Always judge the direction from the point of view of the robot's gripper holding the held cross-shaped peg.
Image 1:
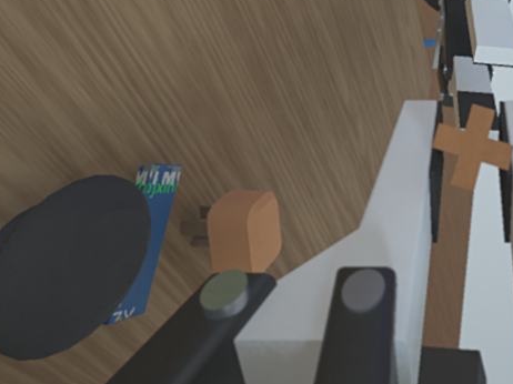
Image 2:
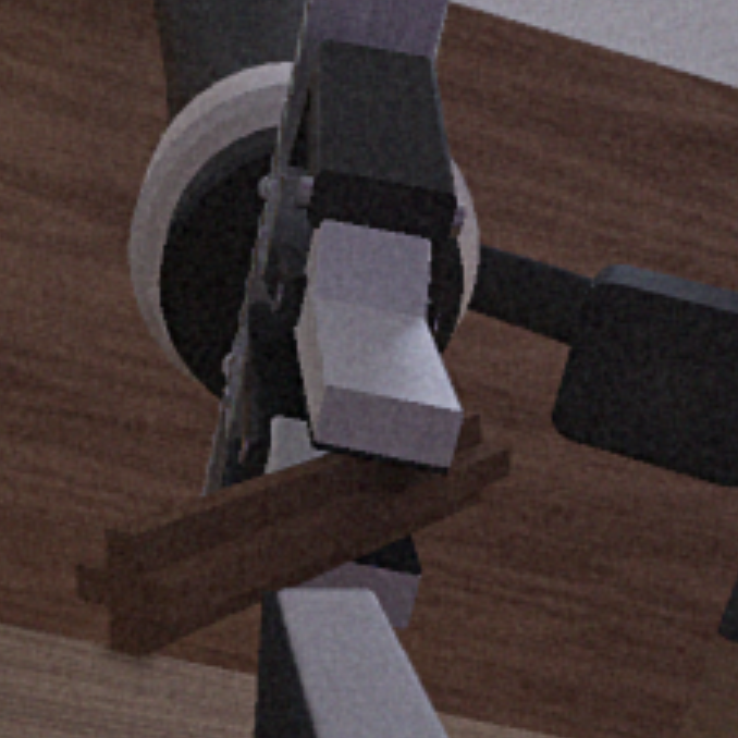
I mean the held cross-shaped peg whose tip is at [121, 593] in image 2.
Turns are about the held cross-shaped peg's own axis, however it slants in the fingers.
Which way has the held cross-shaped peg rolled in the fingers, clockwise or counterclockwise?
clockwise

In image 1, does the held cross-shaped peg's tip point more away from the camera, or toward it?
away
